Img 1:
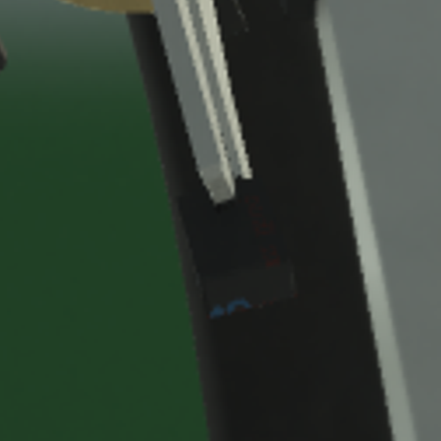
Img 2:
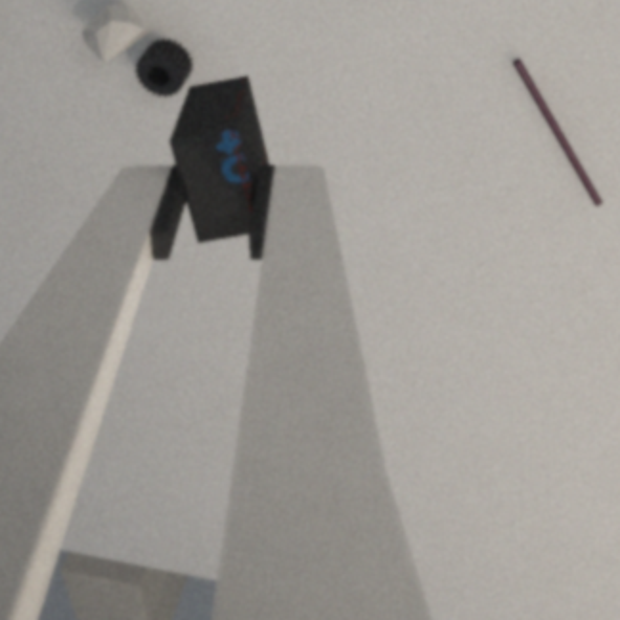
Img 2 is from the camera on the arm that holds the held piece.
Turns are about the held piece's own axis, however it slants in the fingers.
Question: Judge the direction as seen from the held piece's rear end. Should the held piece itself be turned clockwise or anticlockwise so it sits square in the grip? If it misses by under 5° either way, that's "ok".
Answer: Clockwise

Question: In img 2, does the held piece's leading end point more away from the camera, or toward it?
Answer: Away
